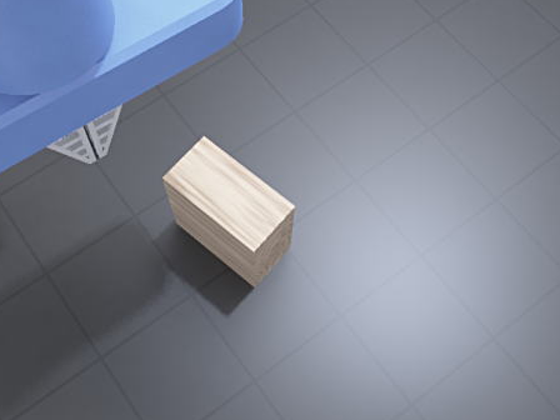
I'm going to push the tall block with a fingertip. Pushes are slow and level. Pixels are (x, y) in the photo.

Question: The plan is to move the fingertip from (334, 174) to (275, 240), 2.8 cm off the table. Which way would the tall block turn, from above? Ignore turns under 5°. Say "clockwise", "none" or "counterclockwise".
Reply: clockwise
